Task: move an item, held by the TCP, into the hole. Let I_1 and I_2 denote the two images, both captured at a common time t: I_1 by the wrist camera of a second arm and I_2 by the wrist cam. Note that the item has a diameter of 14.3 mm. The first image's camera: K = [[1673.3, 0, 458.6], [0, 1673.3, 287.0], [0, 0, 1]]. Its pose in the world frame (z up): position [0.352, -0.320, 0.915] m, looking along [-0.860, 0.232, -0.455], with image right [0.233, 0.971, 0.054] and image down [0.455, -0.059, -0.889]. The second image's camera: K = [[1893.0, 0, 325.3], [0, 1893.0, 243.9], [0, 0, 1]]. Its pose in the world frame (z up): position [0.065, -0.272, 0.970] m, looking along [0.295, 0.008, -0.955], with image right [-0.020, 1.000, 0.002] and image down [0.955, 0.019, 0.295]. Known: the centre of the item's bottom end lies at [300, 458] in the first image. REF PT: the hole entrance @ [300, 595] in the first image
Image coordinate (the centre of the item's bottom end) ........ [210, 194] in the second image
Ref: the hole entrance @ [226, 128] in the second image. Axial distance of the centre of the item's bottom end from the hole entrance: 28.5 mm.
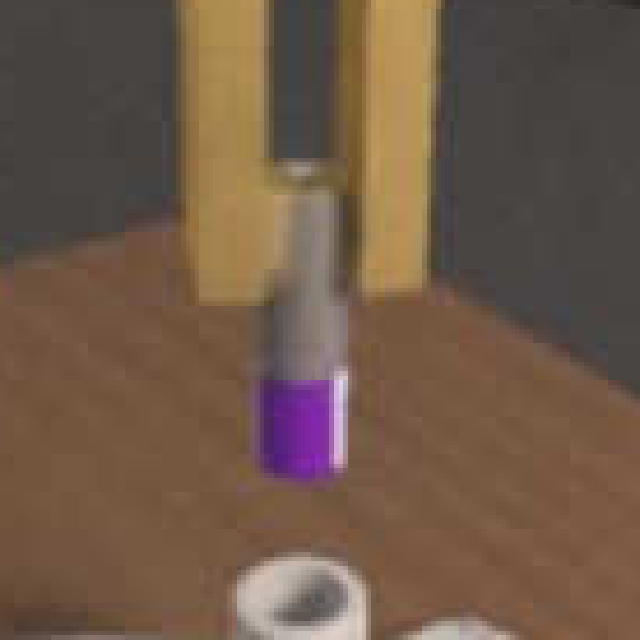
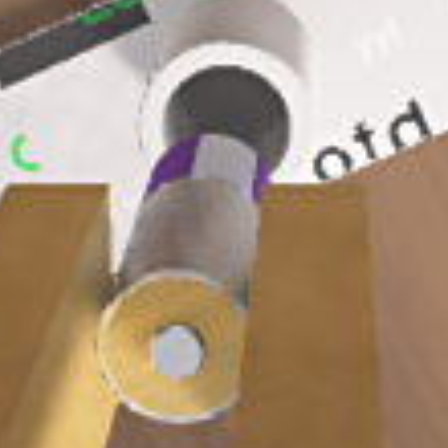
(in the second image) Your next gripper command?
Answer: It's lined up and straight, so push it straight in.
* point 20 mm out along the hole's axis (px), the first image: [301, 498]
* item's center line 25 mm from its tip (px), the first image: [301, 323]
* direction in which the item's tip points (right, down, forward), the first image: [-0.05, 0.89, 0.46]
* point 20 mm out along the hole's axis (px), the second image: [218, 169]
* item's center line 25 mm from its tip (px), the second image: [196, 262]
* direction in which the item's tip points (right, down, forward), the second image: [0.00, -0.30, 0.96]
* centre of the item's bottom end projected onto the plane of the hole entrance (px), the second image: [223, 133]
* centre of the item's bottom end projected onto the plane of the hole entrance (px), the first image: [298, 598]
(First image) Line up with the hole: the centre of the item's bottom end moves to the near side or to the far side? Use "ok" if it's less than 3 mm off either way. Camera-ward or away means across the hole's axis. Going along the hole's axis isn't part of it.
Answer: ok
